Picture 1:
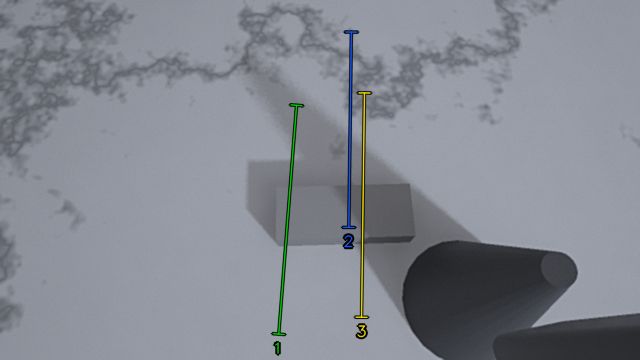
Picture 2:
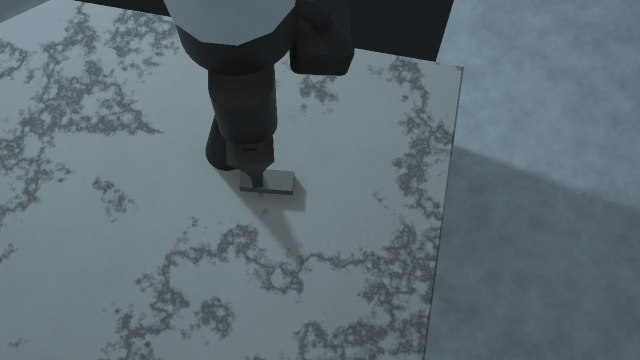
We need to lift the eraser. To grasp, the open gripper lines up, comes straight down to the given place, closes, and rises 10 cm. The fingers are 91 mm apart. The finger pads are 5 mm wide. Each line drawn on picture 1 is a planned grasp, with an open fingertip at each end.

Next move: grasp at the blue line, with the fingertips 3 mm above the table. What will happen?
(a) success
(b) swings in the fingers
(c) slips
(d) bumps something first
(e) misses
d
